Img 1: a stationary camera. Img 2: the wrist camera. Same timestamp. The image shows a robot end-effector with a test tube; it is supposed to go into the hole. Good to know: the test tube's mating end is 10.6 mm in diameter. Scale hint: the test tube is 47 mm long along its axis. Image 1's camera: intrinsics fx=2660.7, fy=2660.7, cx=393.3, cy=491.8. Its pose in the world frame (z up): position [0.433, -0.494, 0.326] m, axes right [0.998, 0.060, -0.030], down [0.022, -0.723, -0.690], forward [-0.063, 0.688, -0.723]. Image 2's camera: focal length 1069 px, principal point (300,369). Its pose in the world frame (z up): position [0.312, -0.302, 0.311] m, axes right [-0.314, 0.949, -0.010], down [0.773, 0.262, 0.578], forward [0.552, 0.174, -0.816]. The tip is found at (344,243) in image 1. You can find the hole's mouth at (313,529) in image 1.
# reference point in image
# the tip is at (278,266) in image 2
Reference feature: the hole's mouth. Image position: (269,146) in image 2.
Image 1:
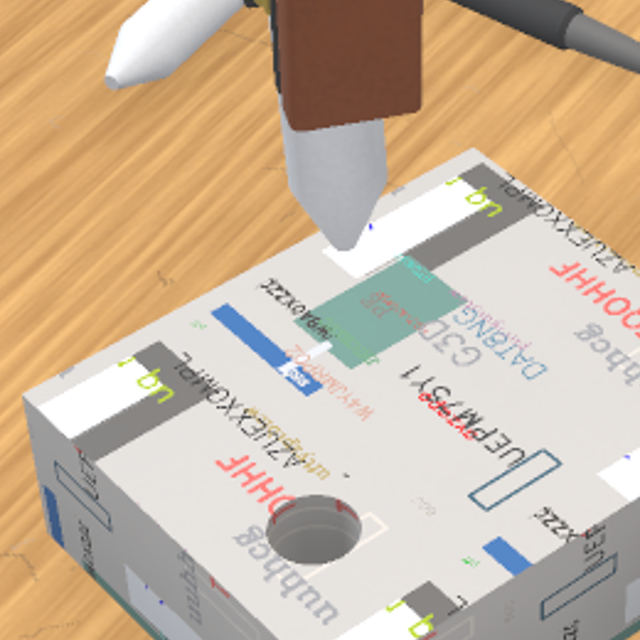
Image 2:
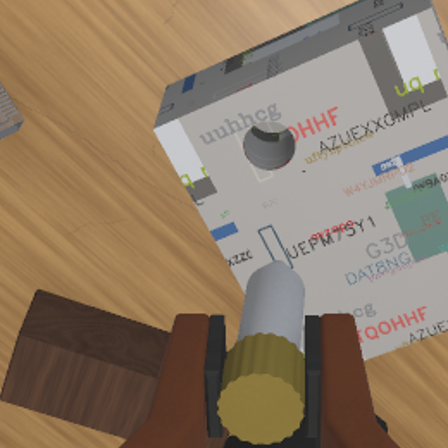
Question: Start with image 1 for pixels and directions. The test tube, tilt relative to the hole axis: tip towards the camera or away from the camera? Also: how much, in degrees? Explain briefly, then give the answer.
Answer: Tip at (344,243)
10 mm back along its center line: (337,173)
If it were straight, that would be at (340,171)
The difference has a component of 2.3 px towards the camera
At about 6.07 px/mm, that's 2.3 / 6.07 = 0.4 mm
Its back end leans asin(0.4 / 10) = 2° that way, so its tip points away from the camera
Answer: 2 degrees away

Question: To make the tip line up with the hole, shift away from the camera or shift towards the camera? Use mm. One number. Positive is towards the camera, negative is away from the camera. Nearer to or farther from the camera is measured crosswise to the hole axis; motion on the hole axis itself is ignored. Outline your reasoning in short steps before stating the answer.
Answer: Image 1: tip at (344,243), hole at (313,529)
Image 2: tip at (278,266), hole at (269,146)
Let g be the gap along the axis, d the offset away from image 1's camera, and s the offset to the right in image 1
s ≈ 5.6 mm
In image 1 it looks 30.6 mm out along the axis: 0.68 g + 0.73 d - 0.01 s = 30.6
In image 2 it looks 3.6 mm across the axis (right is positive): 0.99 d - 0.1 s = 3.6
Solving: g = 40.6 mm, d = 4.2 mm
Answer: +4.2

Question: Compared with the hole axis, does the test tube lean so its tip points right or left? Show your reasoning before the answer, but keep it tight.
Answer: Tip at (344,243)
10 mm back along its center line: (337,173)
If it were straight, that would be at (340,171)
The difference has a component of 3.0 px left
At about 9.49 px/mm, that's 3.0 / 9.49 = 0.3 mm
Its back end leans asin(0.3 / 10) = 2° that way, so its tip points right
Answer: right
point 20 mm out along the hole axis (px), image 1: (304,408)
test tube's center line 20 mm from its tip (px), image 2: (271,320)
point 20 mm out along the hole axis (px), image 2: (265,187)
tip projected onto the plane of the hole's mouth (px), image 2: (283,173)
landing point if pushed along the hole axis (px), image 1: (359,500)

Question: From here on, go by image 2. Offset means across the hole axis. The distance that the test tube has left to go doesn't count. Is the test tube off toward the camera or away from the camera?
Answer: away from the camera

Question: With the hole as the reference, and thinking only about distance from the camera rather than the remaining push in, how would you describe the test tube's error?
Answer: Further from the camera than the target
